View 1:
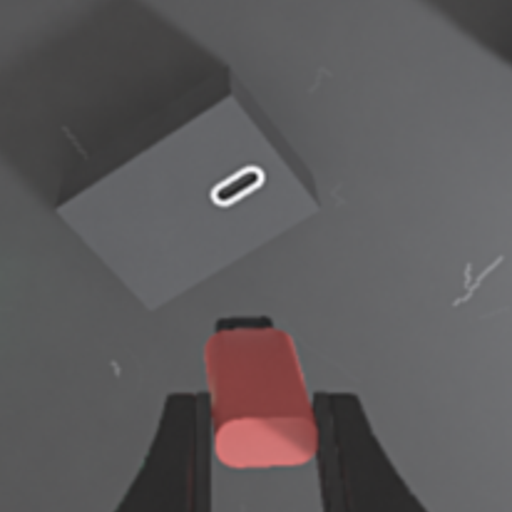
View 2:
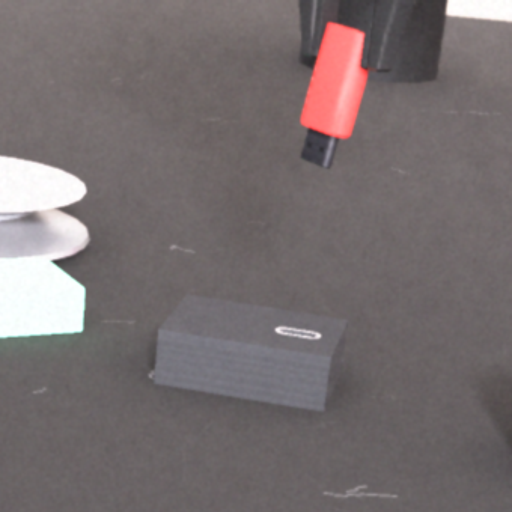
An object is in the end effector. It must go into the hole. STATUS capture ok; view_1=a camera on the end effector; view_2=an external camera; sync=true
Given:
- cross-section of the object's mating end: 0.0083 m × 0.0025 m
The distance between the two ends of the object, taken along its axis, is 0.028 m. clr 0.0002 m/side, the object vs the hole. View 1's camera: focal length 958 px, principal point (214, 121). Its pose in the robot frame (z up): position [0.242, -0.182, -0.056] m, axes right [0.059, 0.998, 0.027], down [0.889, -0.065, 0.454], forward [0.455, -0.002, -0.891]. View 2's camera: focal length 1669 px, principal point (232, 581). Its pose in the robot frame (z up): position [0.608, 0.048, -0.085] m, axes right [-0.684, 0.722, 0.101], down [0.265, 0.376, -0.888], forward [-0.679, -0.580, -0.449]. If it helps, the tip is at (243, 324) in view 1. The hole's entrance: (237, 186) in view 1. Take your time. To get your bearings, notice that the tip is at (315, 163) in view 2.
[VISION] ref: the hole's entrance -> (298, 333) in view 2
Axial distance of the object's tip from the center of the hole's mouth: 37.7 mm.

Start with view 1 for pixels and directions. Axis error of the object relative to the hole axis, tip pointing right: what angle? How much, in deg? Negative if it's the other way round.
-3
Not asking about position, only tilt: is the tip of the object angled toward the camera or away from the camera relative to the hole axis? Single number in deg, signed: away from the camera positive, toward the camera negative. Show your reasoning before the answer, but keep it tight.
If it were straight, the object would be seen about 39° from end-on
It's seen about 29° from end-on
Its back end leans 39 - 29 = 10° toward the camera, so its tip points away from the camera
Answer: 10
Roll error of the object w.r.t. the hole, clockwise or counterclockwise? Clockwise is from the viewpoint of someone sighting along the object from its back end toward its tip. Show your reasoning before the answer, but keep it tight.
Across its tip, its midline runs from (214, 325) to (272, 322)
Matched to the hole, that would run from (220, 340) to (267, 308)
So it's rolled about 35° clockwise
Answer: clockwise
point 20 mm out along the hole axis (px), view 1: (243, 251)
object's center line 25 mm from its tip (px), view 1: (264, 426)
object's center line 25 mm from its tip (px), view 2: (348, 44)
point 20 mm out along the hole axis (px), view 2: (309, 245)
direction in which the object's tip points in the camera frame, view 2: [-0.26, 0.90, 0.35]
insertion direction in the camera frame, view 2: [-0.10, 0.89, 0.45]
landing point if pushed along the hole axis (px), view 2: (294, 331)
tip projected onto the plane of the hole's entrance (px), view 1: (232, 187)
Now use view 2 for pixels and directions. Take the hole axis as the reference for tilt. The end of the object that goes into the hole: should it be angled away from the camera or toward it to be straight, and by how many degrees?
Away from the camera, 6°
